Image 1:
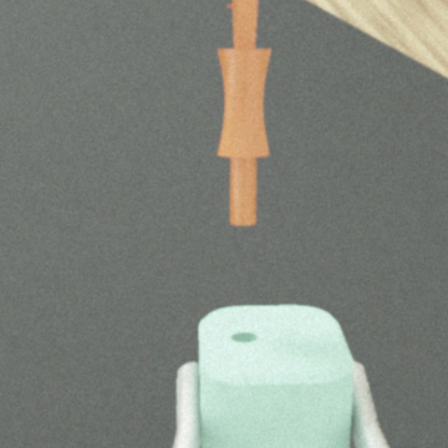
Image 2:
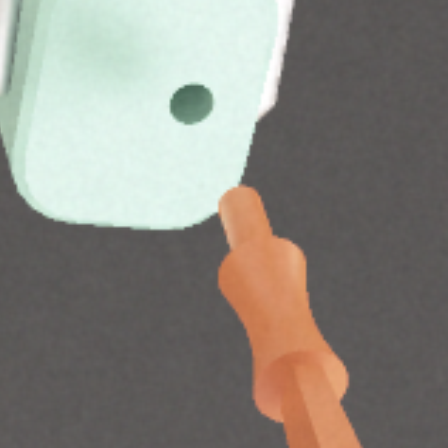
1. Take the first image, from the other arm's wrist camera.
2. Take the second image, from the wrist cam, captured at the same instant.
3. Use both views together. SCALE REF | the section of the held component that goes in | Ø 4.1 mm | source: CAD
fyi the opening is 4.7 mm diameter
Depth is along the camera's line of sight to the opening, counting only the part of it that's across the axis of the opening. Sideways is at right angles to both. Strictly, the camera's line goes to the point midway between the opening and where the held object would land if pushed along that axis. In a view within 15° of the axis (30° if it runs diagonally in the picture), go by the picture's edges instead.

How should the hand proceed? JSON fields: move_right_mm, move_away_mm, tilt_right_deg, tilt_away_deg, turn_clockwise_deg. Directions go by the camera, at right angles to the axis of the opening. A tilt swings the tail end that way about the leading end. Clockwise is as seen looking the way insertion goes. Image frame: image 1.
{"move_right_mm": 0.3, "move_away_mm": -0.1, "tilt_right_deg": 0, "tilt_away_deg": -6, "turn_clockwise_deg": 0}
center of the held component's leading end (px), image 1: [242, 223]
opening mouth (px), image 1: [244, 337]
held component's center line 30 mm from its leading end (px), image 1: [244, 27]
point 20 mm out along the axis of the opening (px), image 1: [244, 223]
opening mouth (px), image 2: [191, 104]
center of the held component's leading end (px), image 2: [238, 202]
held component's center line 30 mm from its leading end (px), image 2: [308, 410]
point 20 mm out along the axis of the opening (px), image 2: [235, 201]
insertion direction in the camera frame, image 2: [-0.21, -0.56, 0.80]
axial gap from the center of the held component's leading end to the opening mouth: 20.0 mm
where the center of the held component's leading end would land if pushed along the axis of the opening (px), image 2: [194, 105]
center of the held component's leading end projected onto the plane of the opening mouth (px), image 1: [242, 337]
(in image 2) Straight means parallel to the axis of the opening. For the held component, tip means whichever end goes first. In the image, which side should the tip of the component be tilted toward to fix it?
Left
